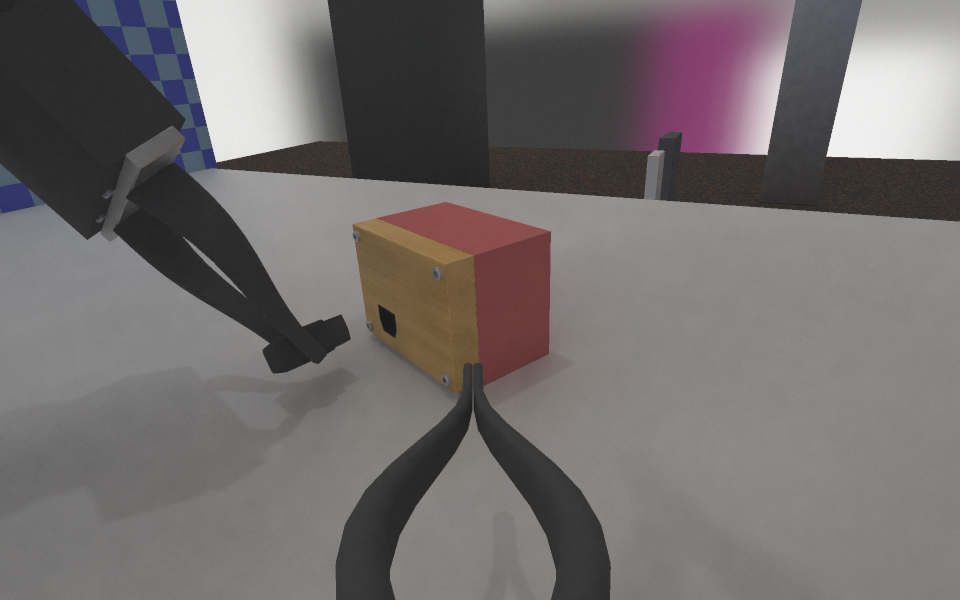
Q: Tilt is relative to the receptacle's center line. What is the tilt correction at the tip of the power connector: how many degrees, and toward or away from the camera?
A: 7° toward the camera
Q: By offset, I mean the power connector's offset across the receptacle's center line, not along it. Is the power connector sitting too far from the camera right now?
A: No
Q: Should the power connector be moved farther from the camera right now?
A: Yes
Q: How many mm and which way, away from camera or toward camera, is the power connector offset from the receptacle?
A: 2.2 mm toward the camera.
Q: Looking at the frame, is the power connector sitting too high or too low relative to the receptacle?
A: Too high
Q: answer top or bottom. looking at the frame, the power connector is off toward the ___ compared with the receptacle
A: top
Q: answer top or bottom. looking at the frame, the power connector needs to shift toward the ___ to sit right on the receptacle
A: bottom
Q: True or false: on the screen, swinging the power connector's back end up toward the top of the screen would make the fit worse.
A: False
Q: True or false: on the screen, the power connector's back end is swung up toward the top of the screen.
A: False
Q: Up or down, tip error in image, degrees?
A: Up 3°
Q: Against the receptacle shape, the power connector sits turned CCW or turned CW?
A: CCW
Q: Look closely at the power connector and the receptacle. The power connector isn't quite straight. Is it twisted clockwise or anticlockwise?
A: anticlockwise
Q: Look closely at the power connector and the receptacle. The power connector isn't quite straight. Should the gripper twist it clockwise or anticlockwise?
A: clockwise
